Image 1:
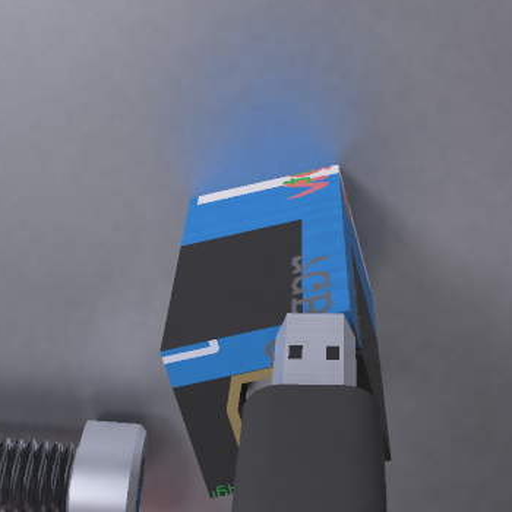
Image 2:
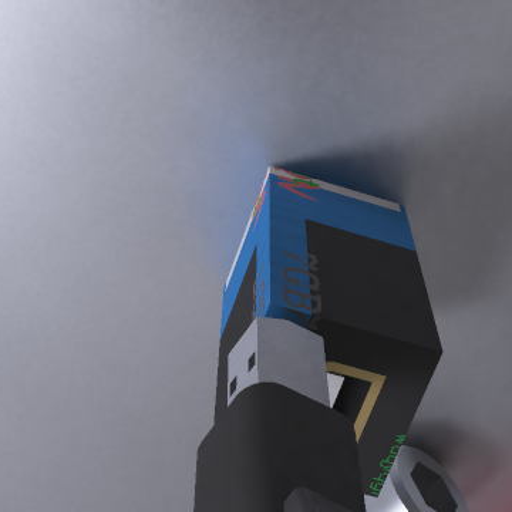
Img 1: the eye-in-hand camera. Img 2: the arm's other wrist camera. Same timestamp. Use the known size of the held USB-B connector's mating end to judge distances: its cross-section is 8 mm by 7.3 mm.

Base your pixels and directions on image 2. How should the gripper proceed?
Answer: Swing the held USB-B connector's tail end 4° closer to the camera, pivoting on its tip. Roll it 13° counterclockwise, as seen from its tail end. Move the held USB-B connector 5.4 mm right and 8.6 mm farther from the camera. Then slide it straight in.
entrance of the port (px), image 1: (278, 407)
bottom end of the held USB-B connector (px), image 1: (315, 341)
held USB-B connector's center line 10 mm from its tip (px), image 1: (313, 418)
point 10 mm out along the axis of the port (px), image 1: (276, 482)
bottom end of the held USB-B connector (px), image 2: (272, 348)
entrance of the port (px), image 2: (325, 403)
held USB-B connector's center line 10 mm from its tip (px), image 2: (275, 423)
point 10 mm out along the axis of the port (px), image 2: (331, 476)
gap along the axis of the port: 1.6 mm
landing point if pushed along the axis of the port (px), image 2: (272, 338)
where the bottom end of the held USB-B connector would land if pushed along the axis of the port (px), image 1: (315, 331)
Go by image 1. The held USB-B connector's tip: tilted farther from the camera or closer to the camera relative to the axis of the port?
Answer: closer
